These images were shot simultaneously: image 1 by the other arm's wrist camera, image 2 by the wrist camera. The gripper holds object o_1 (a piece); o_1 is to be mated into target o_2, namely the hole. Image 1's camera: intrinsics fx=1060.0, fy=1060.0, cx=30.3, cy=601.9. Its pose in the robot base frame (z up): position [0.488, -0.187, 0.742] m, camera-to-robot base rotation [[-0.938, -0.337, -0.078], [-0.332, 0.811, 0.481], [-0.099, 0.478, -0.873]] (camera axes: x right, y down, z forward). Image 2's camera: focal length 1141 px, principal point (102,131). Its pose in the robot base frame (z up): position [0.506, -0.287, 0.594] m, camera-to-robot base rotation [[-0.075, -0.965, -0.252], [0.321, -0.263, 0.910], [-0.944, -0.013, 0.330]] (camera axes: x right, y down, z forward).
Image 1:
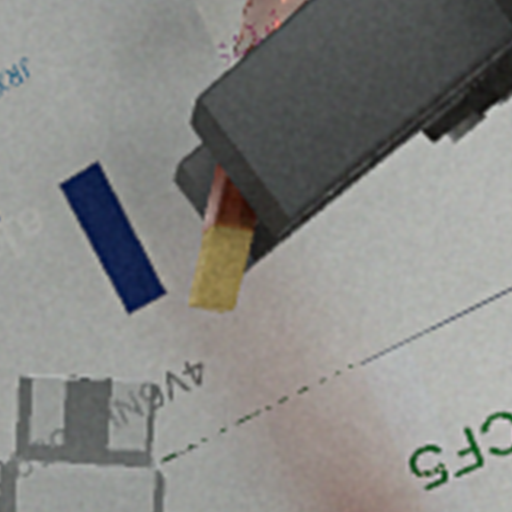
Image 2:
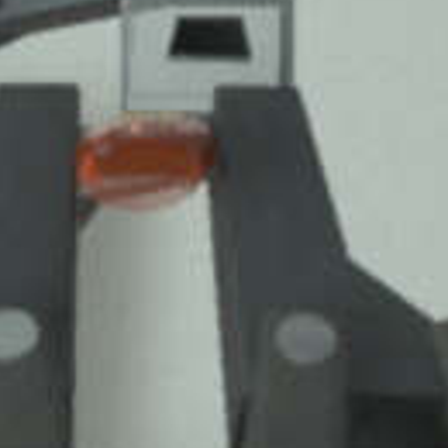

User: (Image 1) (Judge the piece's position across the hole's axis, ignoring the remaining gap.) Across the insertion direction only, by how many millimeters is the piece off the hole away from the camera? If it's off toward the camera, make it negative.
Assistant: -7 mm

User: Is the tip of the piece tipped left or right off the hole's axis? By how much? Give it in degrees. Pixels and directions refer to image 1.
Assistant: Left, 8°

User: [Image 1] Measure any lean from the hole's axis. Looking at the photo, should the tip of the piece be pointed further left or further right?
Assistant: It should be pointed further right.

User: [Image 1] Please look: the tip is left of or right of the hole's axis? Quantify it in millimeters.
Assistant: Right, 12 mm

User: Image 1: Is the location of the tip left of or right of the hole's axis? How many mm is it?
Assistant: Right, 12 mm
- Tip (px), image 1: (209,308)
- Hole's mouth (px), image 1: (89,378)
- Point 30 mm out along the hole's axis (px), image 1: (107,83)
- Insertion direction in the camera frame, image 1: [-0.05, 0.97, 0.23]
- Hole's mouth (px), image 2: (209,36)
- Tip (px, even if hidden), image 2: (150,129)
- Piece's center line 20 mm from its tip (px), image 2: (146,149)
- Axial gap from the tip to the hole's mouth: 8 mm
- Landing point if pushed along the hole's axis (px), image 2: (151,132)
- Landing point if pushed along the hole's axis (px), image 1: (202,385)

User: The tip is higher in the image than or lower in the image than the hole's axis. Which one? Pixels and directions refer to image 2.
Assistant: Lower

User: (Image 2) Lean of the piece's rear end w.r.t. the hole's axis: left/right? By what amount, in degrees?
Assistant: 0°

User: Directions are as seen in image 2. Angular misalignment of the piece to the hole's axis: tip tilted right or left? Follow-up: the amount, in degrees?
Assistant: 0°
